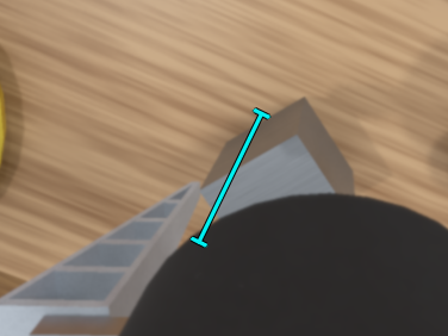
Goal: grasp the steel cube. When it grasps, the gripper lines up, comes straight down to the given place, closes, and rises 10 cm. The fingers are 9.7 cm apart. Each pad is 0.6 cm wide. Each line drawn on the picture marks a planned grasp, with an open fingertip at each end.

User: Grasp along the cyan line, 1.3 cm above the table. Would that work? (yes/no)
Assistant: no
